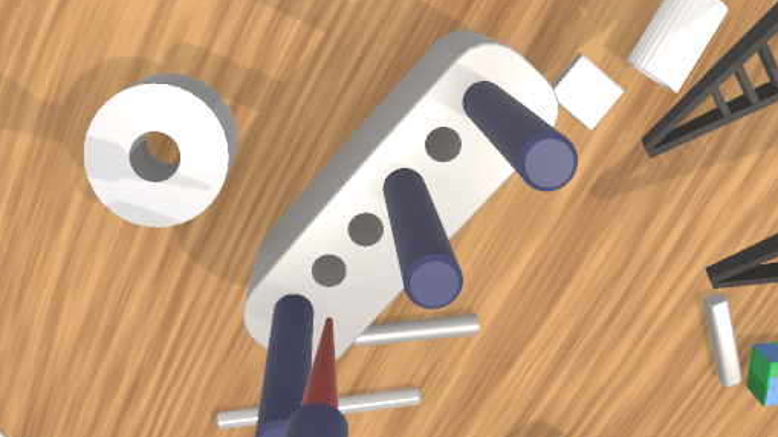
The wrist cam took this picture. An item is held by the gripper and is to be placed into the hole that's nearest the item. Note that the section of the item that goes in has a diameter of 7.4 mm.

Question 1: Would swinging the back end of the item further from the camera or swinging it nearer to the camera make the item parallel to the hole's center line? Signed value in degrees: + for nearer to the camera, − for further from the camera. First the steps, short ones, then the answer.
Tip at (329, 320)
30 mm back along its center line: (320, 400)
If it were straight, that would be at (329, 393)
The difference has a component of 6.7 px further from the camera
At about 4.98 px/mm, that's 6.7 / 4.98 = 1.3 mm
Its back end leans asin(1.3 / 30) = 2° that way, so its tip points nearer to the camera
=> 2
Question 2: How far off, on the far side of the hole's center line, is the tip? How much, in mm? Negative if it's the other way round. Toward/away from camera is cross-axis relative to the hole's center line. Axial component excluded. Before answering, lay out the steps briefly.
Tip at (329, 320), hole at (329, 270)
Gap along the axis ≈ 35.6 mm
Pushed straight in, it lands at (329, 259)
Its miss has a component of 10.9 px nearer to the camera
Scale that way ≈ 3.77 px/mm
Offset = 10.9 / 3.77 = 2.9 mm
=> -2.9
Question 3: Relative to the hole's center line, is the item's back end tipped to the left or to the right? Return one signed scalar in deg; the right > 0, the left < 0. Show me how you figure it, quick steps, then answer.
Tip at (329, 320)
30 mm back along its center line: (320, 400)
If it were straight, that would be at (329, 393)
The difference has a component of 8.6 px to the left
At about 5.77 px/mm, that's 8.6 / 5.77 = 1.5 mm
Its back end leans asin(1.5 / 30) = 3° that way, so its tip points to the right
=> -3
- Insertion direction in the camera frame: [-0.05, -0.49, 0.87]
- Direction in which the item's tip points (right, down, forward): [0.00, -0.53, 0.85]
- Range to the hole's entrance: 19.9 cm
